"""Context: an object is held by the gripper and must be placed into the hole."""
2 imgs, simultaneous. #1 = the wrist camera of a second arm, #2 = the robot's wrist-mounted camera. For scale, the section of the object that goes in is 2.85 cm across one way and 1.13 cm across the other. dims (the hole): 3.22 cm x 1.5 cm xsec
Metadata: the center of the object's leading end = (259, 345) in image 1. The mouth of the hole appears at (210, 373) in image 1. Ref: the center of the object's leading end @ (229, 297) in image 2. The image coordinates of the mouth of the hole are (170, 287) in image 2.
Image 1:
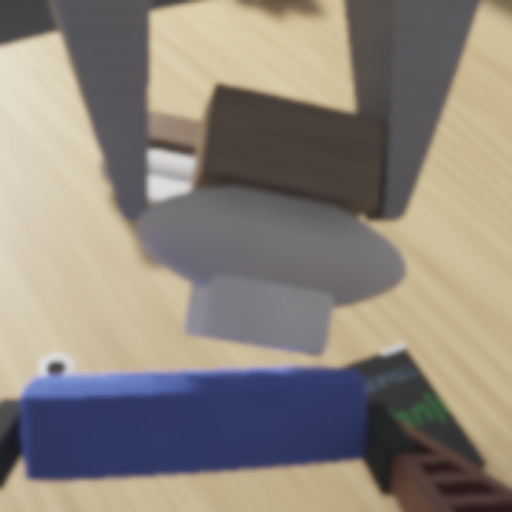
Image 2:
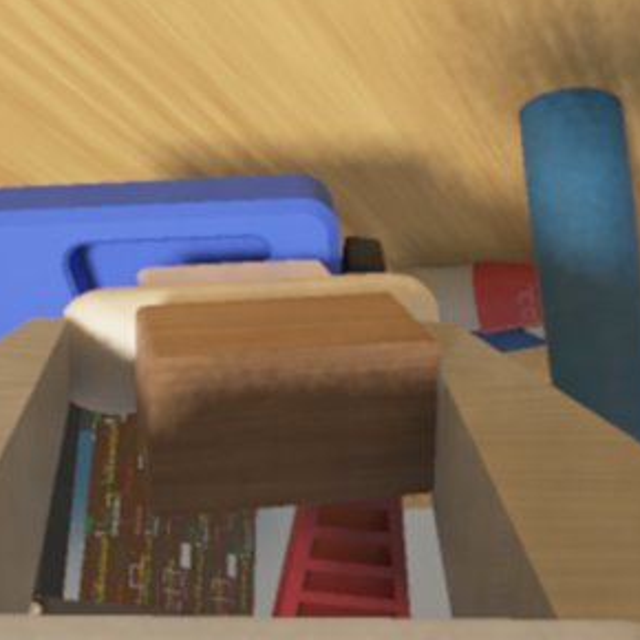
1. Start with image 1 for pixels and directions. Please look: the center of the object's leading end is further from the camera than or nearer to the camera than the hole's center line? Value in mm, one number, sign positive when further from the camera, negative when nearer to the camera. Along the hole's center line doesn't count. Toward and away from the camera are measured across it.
2.3
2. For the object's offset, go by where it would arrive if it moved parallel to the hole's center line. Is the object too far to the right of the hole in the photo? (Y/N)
Y
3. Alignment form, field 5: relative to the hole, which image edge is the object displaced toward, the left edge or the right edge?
Right edge
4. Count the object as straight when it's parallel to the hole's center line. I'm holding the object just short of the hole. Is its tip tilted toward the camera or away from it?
Toward the camera.
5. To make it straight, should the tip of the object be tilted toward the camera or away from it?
The tip should be tilted 5° away from the camera.
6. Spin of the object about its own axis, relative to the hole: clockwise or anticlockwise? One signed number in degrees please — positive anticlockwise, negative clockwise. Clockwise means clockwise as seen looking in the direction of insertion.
-3
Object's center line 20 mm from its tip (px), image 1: (274, 241)
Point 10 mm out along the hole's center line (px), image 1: (209, 319)
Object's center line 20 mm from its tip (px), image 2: (254, 344)
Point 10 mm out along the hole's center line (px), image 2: (165, 312)
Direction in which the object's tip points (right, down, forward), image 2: [-0.18, -0.16, 0.97]
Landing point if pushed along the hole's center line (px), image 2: (230, 285)
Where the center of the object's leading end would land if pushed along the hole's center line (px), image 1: (260, 371)
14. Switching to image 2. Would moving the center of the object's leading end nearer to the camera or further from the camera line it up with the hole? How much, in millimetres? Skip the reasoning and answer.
1.6 mm further
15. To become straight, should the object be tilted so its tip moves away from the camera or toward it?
It should be tilted so its tip moves toward the camera.
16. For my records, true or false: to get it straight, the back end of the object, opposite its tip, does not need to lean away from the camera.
False
